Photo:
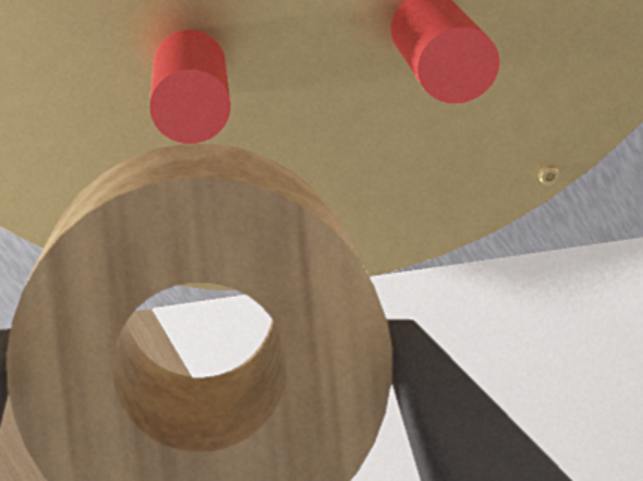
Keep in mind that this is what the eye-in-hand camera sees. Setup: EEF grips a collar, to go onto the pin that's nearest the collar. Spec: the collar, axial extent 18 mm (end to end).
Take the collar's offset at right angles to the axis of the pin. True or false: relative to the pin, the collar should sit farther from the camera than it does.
True
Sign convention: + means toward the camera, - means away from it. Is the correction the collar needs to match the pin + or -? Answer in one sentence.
The correction is -.
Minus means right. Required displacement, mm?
0.9 mm
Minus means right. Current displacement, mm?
-0.9 mm
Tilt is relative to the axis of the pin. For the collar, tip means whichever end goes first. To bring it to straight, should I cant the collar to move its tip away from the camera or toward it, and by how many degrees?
Tip toward the camera, 14°
